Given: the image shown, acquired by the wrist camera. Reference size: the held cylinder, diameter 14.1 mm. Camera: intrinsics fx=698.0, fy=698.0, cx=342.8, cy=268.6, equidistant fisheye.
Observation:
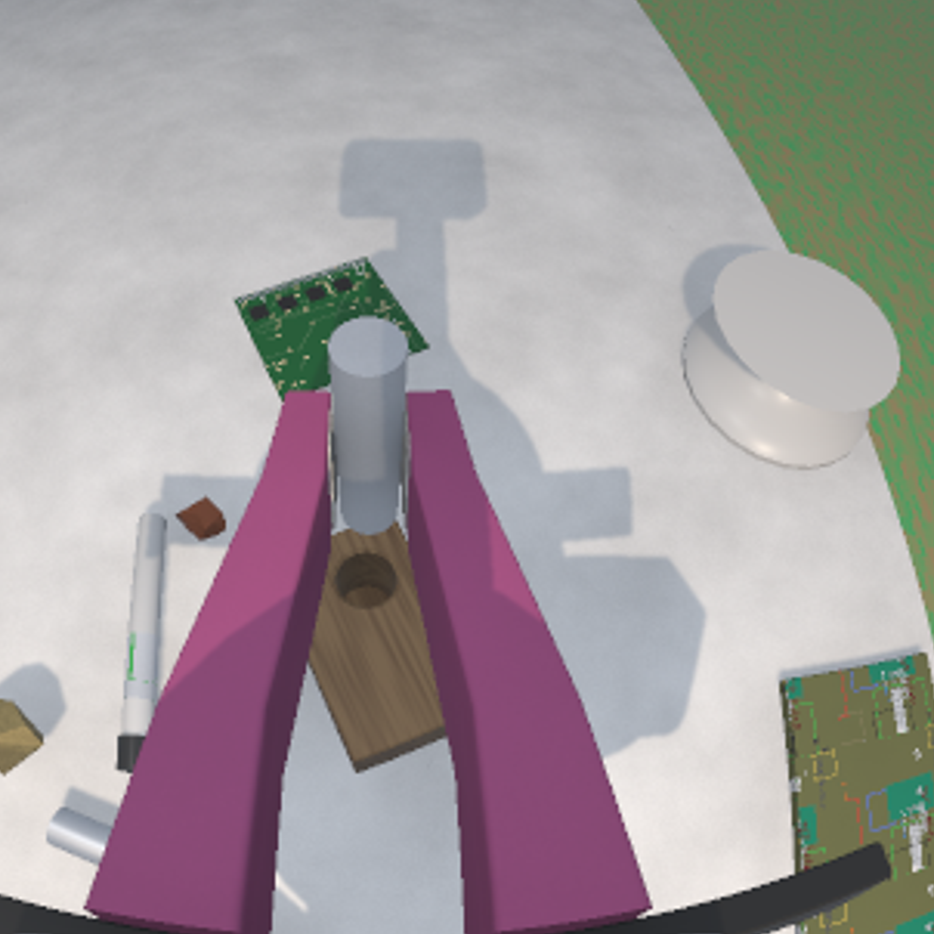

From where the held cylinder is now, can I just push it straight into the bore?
Yes. It's lined up and straight, so push it straight in.
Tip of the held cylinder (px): (369, 509)
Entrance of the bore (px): (366, 578)
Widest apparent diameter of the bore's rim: 61 px
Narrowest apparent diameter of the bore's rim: 55 px
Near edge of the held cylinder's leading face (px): (369, 534)
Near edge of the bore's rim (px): (366, 606)
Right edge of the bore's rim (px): (397, 577)
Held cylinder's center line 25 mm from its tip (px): (368, 455)
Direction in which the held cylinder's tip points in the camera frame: [0.03, 0.74, 0.68]
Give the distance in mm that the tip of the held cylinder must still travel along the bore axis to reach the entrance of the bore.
Can't tell exactly from this far: about 26 to 48 mm. A closer look would help.
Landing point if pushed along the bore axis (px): (369, 575)
